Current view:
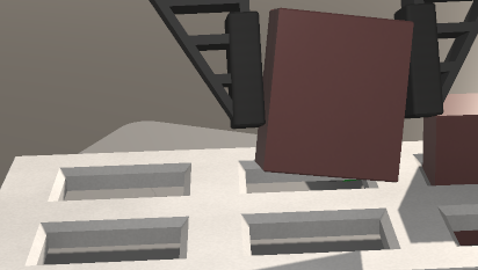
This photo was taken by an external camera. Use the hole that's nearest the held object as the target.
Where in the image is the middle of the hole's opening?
[318, 230]

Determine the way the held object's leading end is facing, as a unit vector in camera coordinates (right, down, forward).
[-0.10, 1.00, 0.00]

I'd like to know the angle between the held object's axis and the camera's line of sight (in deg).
84

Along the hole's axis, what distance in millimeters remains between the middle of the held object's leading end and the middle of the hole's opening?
16 mm

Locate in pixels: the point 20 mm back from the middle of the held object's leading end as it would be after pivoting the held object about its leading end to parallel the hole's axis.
[323, 96]

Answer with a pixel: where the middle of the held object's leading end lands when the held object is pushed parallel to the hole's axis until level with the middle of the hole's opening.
[324, 230]

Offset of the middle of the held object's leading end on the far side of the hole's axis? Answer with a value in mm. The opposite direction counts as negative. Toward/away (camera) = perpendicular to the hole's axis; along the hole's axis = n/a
0

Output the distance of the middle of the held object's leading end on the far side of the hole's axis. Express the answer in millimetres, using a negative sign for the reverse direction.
0

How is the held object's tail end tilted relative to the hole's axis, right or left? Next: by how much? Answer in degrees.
6° right

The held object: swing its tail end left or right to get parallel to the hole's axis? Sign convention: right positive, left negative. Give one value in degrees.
-6

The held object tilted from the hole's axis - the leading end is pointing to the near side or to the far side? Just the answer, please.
Near side

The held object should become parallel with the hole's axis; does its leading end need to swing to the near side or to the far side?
Far side

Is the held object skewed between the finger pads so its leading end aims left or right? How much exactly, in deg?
8° left

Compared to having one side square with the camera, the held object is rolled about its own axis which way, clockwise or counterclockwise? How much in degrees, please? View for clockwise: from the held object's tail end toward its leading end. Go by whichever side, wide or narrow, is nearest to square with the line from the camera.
10° counterclockwise

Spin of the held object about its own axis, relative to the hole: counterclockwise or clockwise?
Counterclockwise
